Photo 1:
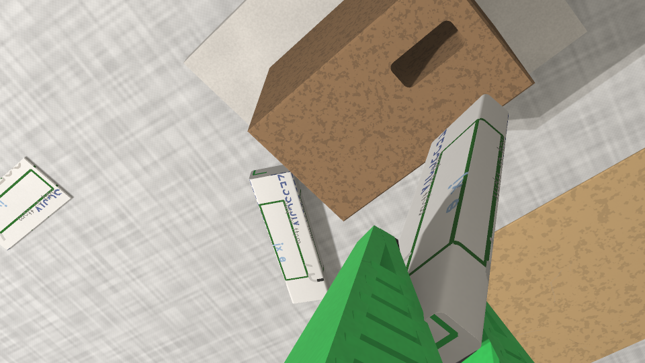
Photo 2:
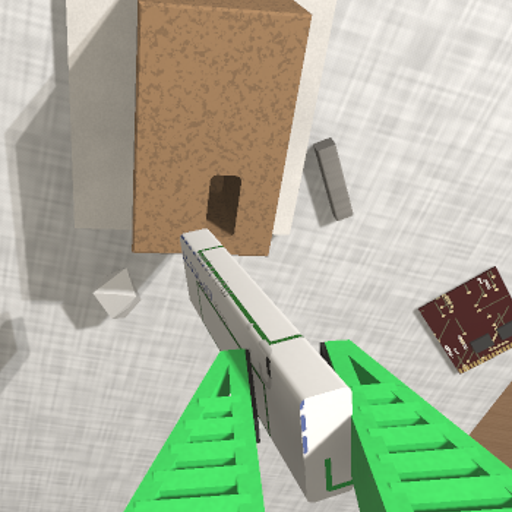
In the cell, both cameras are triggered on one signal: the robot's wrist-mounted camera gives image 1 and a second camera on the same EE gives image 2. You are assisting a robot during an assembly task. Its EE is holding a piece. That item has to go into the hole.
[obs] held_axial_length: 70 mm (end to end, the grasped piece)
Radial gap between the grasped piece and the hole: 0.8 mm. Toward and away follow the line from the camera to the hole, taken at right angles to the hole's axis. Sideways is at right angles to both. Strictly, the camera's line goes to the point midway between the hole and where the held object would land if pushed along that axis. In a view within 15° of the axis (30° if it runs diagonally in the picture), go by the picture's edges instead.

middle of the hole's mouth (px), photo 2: (222, 207)
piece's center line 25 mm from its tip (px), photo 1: (455, 186)
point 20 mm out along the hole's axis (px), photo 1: (436, 82)
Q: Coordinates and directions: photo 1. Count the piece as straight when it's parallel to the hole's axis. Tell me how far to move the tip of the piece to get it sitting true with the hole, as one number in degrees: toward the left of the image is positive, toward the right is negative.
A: 14°
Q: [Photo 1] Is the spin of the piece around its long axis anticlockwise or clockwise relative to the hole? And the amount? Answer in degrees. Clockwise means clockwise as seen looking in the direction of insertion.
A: 11° anticlockwise
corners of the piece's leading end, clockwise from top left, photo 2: (179, 234), (209, 227), (218, 295), (190, 302)
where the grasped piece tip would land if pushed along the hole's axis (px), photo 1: (449, 79)
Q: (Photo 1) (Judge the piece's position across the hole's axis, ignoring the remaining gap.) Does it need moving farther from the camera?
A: No.
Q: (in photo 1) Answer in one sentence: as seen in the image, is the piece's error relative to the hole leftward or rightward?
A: Its error is rightward.
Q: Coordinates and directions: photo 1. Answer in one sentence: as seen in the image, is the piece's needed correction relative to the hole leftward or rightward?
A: Its needed correction is leftward.
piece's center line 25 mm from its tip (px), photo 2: (230, 309)
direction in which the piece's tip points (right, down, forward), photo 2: [-0.25, -0.37, 0.89]
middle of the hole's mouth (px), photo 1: (427, 55)
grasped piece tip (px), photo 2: (199, 266)
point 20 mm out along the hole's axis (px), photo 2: (231, 242)
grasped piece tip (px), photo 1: (468, 130)
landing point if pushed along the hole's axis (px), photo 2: (190, 206)
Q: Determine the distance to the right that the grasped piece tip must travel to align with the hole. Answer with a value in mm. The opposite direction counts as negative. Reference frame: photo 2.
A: 9.3
